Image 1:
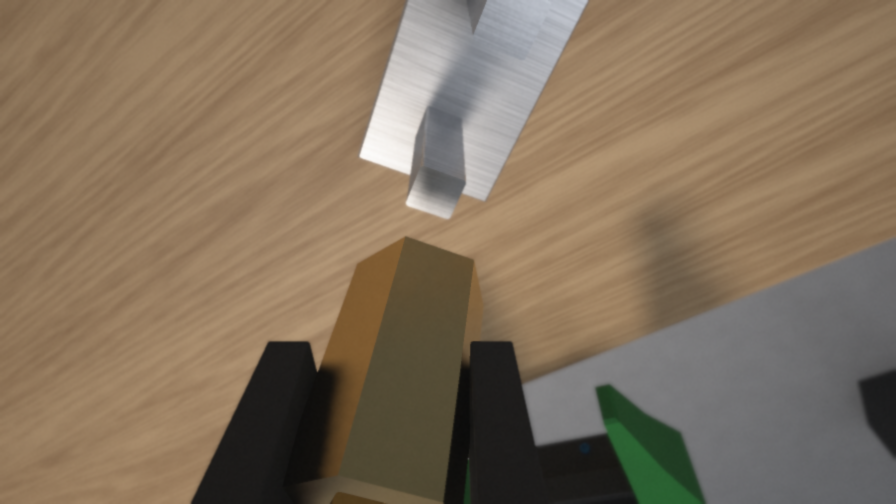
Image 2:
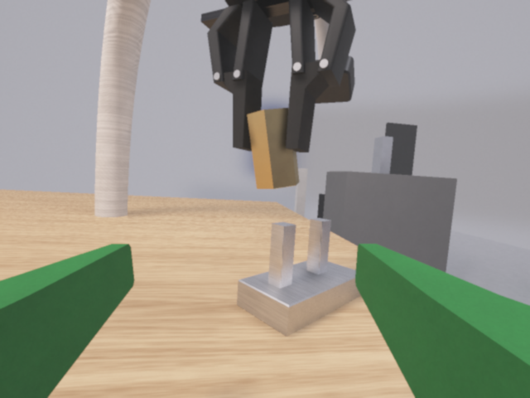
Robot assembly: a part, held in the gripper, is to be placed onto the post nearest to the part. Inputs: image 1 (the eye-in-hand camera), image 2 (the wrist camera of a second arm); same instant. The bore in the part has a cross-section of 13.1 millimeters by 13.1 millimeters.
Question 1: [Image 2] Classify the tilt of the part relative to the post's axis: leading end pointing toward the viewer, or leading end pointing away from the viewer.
Away

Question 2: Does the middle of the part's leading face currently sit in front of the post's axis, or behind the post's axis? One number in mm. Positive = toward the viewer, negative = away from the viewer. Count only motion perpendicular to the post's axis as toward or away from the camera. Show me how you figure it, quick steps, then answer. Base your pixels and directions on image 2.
Image 2: leading end at x=278, y=185, post at x=283, y=224
Image 1: leading end at x=421, y=283, post at x=435, y=193
Let g be the gap along the axis, d the offset away from image 2's camera, and s the offset to the right in image 2
s ≈ -5.4 mm
In image 2 it looks 25.4 mm out along the axis: 0.98 g + 0.17 d = 25.4
In image 1 it looks 20.6 mm out along the axis: 0.5 g - 0.79 d - 0.35 s = 20.6
Solving: g = 27.1 mm, d = -6.6 mm
=> +6.6

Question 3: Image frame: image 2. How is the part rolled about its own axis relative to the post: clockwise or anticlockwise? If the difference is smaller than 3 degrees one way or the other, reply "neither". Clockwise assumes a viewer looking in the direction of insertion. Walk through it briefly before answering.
Across its leading end, its midline runs from x=263, y=185 to x=295, y=185
Matched to the post, that would run from x=264, y=185 to x=294, y=185
So it's rolled about 2° anticlockwise
=> neither

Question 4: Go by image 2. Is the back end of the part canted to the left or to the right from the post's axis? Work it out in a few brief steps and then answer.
Leading end at x=278, y=185
30 mm back along its center line: x=273, y=140
If it were straight, that would be at x=281, y=140
The difference has a component of 8.0 px to the left
At about 1.51 px/mm, that's 8.0 / 1.51 = 5.3 mm
Its back end leans asin(5.3 / 30) = 10° that way, so its leading end points to the right
=> Left

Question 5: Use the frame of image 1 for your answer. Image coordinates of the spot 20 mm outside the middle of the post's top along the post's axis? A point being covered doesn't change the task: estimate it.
x=434, y=236

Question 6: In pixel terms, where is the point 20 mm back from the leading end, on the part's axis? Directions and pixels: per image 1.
x=404, y=359

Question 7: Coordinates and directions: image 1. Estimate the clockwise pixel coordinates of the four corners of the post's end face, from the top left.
x=421, y=164, x=467, y=181, x=449, y=219, x=405, y=204

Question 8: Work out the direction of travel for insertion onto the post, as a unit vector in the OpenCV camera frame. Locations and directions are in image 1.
[0.00, -0.60, 0.80]

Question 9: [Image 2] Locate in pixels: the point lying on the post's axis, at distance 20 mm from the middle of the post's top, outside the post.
x=285, y=195

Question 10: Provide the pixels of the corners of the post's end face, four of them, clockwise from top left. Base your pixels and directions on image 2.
x=271, y=223, x=283, y=221, x=296, y=224, x=284, y=226

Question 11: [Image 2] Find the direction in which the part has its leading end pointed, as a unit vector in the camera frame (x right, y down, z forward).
[0.12, 0.98, 0.17]

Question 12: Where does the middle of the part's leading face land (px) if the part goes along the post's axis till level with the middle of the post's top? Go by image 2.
x=275, y=225

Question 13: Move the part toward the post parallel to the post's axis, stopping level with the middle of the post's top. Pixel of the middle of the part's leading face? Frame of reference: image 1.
x=426, y=219
